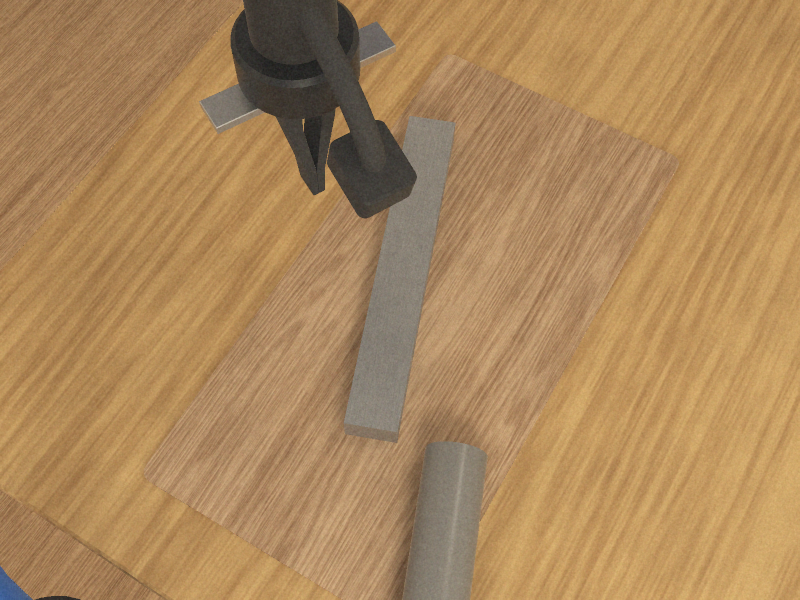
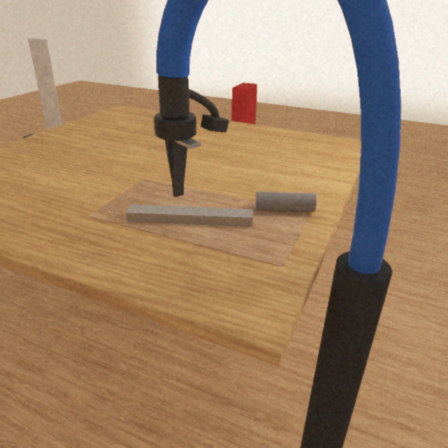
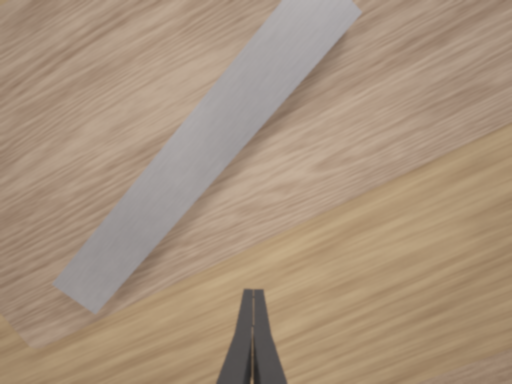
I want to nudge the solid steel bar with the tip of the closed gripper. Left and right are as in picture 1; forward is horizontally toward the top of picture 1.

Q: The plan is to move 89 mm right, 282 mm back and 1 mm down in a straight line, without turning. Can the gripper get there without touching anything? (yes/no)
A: yes
